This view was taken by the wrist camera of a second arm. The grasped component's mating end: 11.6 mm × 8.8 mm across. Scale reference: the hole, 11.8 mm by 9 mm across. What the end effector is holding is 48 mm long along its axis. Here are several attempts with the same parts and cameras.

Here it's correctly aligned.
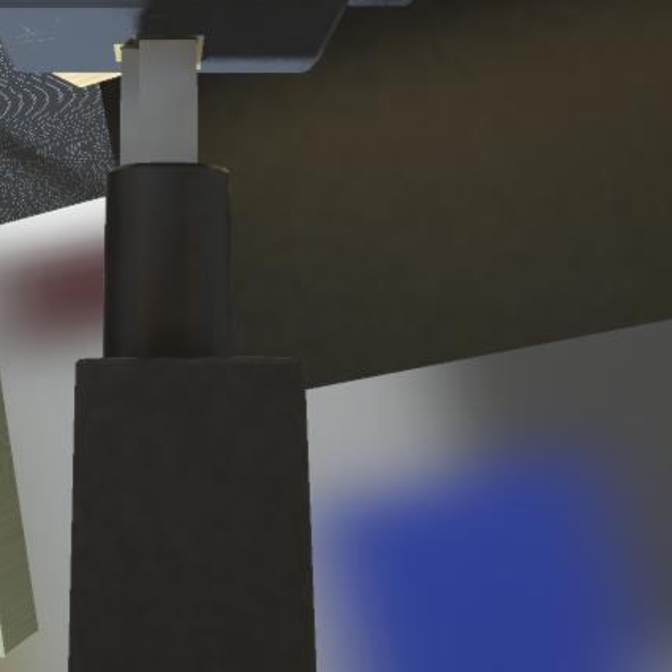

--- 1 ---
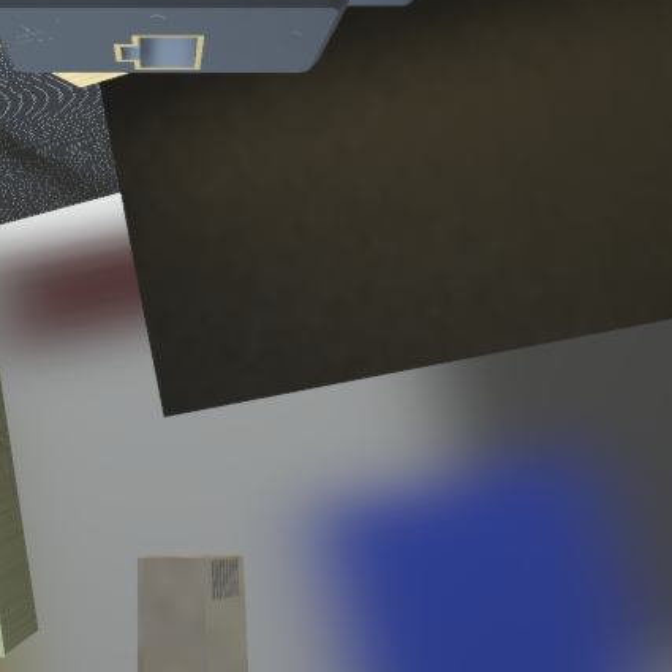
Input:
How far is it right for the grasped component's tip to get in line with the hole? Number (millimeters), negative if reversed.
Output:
-3
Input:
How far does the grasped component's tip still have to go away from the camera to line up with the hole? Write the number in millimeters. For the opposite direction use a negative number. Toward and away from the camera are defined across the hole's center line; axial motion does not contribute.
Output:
0
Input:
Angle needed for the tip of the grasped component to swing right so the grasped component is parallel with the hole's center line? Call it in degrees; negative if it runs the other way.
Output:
0.8
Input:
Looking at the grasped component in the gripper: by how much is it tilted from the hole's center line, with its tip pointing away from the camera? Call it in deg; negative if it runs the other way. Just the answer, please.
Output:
10.3
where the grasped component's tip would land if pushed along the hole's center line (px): (191, 52)

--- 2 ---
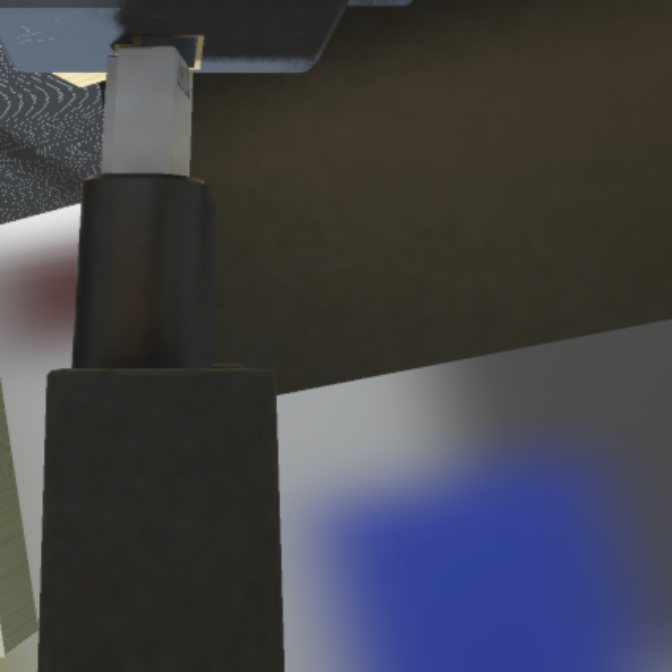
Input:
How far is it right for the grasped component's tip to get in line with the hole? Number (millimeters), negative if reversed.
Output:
1
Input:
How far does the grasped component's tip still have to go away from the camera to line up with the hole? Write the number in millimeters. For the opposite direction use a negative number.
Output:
1
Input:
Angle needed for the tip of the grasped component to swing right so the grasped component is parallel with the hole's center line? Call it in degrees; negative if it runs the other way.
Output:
-2.2
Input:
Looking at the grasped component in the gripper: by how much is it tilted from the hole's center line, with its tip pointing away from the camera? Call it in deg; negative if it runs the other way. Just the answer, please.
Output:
-2.0
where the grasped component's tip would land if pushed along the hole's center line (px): (157, 50)

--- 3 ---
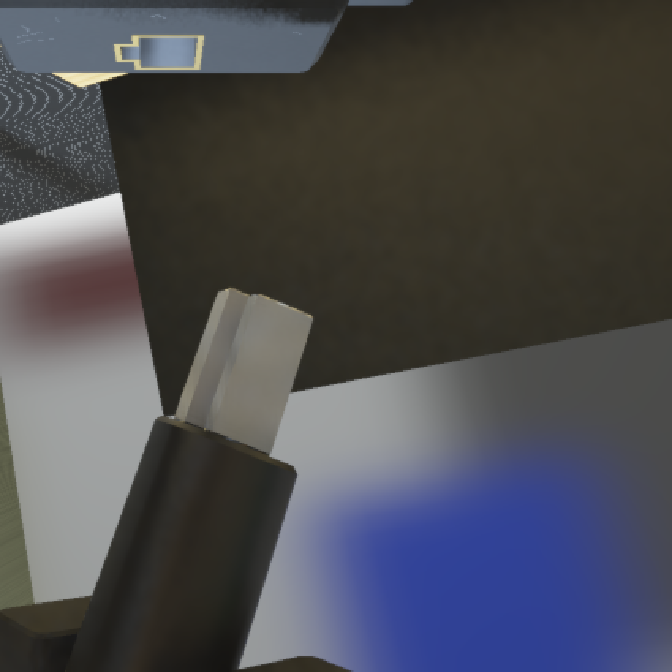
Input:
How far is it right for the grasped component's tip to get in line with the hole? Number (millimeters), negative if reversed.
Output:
-11
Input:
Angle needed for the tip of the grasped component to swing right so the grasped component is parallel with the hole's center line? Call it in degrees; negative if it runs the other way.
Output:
-20.3
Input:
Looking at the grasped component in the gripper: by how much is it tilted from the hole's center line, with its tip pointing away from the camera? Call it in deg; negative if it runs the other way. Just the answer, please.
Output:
5.9
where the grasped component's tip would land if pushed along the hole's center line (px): (261, 52)

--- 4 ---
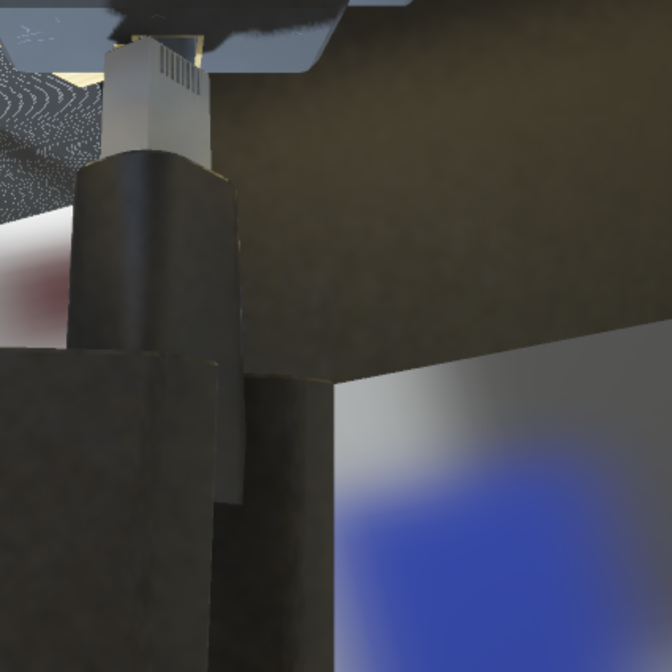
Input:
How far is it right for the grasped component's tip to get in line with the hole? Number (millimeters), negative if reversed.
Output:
1
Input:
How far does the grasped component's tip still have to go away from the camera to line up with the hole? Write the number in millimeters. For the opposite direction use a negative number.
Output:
2
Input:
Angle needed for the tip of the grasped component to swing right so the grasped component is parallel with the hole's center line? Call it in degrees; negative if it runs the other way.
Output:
-0.1
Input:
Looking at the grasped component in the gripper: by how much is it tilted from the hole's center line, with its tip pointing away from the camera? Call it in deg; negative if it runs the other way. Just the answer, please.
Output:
11.2
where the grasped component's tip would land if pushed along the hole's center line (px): (157, 48)

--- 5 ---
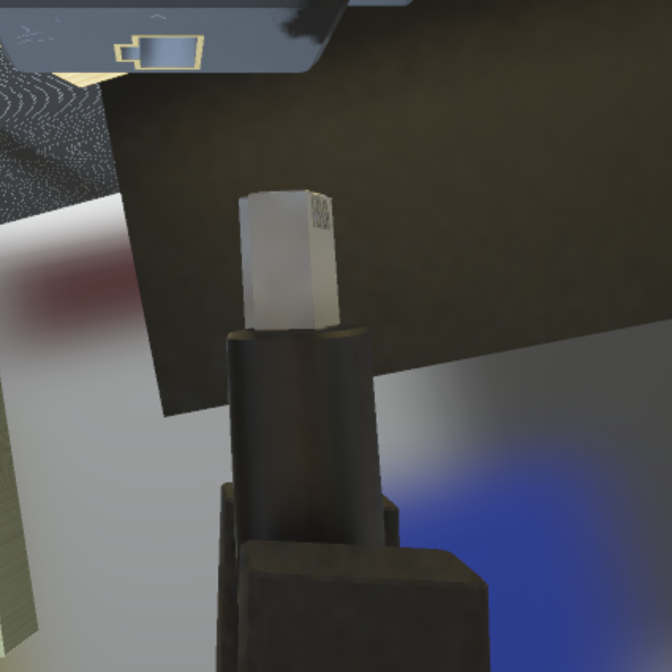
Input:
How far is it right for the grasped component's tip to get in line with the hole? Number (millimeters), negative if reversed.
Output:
-14
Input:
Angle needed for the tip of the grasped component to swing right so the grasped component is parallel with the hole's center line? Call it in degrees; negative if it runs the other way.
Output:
1.7
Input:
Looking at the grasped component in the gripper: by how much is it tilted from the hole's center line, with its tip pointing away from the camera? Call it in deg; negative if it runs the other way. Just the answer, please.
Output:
-3.7
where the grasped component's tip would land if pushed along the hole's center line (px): (285, 51)
